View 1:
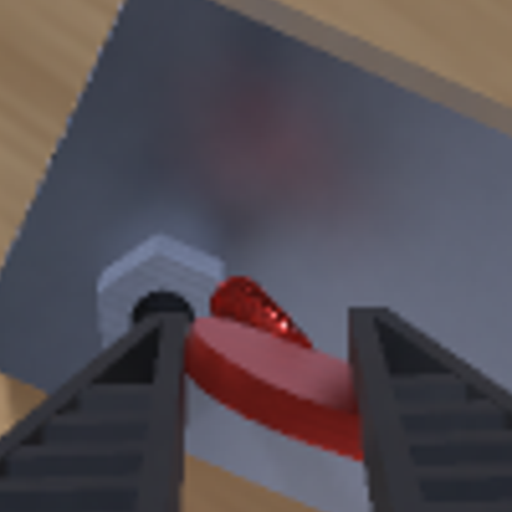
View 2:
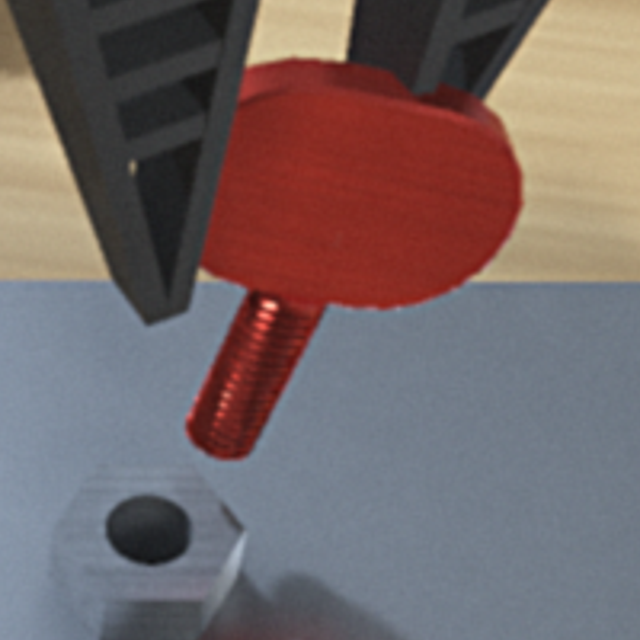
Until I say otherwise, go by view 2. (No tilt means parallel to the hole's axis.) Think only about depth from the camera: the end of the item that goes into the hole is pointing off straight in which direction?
Toward the camera
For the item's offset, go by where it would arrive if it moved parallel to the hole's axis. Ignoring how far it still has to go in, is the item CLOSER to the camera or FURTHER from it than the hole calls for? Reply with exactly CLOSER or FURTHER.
FURTHER
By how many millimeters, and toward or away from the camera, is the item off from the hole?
6.1 mm away from the camera.
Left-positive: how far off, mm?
-3.5 mm
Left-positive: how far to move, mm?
3.5 mm
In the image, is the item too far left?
No
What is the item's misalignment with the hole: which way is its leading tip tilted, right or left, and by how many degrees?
Left, 13 degrees
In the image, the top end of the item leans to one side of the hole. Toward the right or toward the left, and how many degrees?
Toward the right, 13°
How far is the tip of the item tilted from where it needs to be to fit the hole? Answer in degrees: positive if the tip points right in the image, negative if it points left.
-13°
